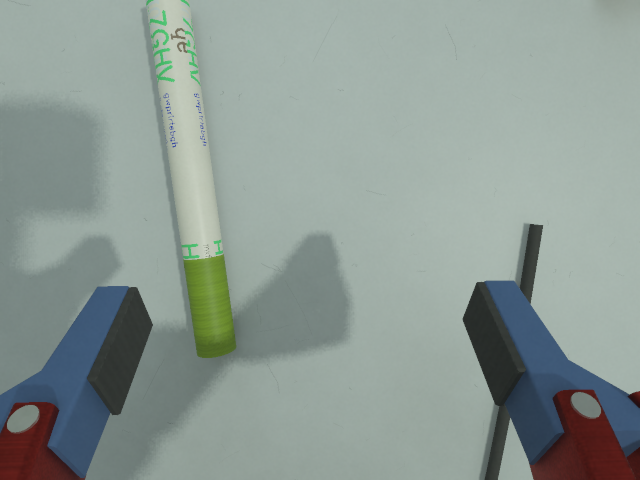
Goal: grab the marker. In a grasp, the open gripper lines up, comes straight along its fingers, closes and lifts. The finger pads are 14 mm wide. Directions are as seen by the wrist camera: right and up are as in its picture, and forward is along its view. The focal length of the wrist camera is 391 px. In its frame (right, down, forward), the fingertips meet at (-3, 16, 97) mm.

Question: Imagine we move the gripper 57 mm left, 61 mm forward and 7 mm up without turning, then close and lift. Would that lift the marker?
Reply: Yes

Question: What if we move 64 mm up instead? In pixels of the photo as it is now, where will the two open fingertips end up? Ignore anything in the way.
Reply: (146, 42) and (468, 44)

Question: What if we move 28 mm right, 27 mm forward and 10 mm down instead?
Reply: (274, 322) and (524, 317)
